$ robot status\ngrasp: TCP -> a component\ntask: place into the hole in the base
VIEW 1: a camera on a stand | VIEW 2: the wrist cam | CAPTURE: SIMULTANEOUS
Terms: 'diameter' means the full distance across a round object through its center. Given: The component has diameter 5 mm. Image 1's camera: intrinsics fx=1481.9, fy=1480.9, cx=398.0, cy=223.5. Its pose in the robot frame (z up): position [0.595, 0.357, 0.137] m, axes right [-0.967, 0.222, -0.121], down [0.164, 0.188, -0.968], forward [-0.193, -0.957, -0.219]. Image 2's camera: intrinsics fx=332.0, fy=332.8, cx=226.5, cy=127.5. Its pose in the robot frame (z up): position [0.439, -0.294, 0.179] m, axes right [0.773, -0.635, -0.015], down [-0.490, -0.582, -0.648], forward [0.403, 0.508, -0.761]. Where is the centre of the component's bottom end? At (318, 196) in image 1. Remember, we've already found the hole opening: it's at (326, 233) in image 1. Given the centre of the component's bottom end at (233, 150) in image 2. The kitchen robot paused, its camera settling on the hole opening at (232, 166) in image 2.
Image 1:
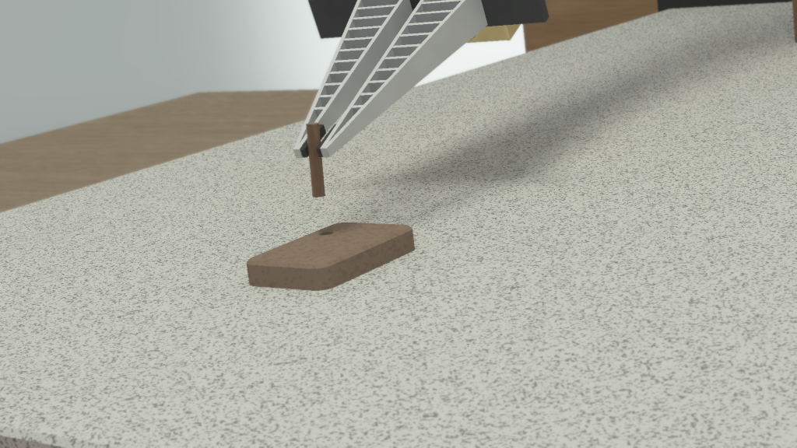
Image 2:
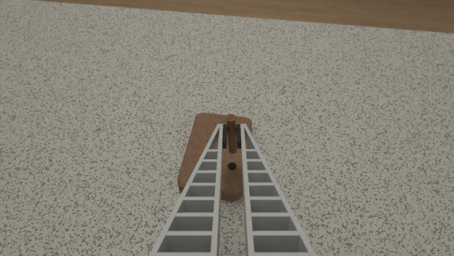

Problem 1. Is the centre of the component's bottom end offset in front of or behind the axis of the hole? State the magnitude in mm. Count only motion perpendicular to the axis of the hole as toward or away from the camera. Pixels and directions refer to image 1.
In front, 0.3 mm
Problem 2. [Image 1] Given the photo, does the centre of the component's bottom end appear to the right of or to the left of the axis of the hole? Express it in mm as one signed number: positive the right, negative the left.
-0.9
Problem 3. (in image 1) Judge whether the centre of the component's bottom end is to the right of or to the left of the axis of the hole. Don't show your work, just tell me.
Left
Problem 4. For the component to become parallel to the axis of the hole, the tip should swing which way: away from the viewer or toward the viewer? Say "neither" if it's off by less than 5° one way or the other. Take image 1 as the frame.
neither
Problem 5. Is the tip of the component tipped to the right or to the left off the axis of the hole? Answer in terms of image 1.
Left
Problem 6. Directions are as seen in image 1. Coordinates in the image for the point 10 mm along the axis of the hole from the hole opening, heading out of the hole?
(322, 208)
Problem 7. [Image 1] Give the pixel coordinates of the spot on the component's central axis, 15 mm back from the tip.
(315, 158)
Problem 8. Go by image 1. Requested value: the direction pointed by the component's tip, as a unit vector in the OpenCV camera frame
[0.07, 0.97, 0.21]
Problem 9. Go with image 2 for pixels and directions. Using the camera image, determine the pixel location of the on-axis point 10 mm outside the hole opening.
(231, 156)
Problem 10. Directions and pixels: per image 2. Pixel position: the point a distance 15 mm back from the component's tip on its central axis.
(231, 134)
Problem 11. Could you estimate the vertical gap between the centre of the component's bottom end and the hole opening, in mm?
15.2 mm
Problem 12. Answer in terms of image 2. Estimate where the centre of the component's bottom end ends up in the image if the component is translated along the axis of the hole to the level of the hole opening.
(233, 165)
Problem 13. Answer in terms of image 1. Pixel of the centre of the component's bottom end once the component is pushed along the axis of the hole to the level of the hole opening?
(324, 233)
